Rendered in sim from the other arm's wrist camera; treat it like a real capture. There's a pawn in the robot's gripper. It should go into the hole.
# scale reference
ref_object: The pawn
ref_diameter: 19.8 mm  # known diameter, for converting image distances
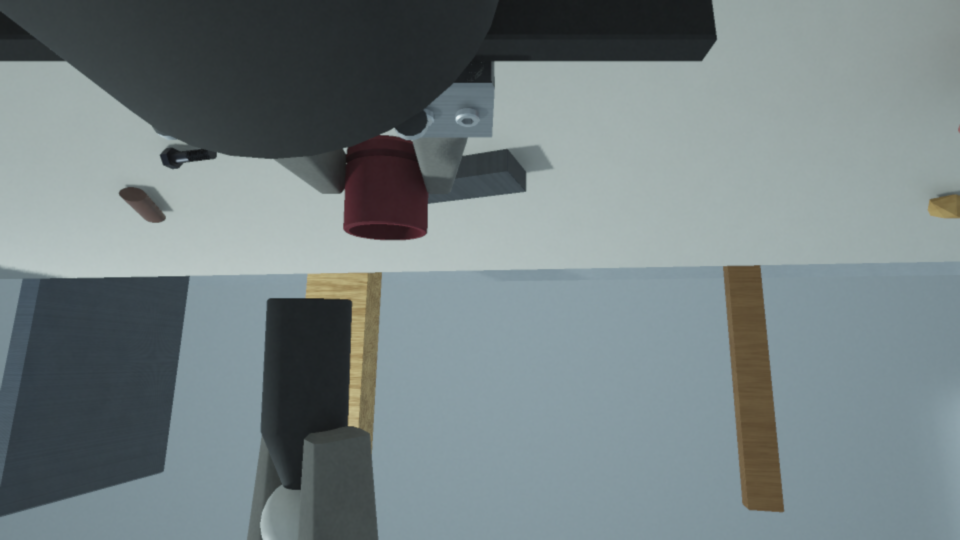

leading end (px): [310, 299]
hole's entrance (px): [386, 232]
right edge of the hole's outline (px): [421, 234]
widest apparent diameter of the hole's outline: 73 px
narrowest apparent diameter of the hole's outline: 16 px
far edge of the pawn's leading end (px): [313, 299]
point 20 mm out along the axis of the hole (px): [383, 302]
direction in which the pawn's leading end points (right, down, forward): [0.01, -1.00, 0.09]
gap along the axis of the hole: 20.5 mm
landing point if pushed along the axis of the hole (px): [315, 217]
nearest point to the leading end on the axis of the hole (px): [383, 304]
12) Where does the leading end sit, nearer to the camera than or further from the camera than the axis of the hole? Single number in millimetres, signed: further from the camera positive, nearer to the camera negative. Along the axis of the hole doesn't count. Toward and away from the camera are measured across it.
-12.7
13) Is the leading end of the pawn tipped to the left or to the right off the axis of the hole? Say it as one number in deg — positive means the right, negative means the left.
0
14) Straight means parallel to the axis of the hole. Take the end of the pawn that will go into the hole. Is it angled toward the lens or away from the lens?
Toward the lens
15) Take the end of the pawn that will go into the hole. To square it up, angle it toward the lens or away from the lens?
Away from the lens
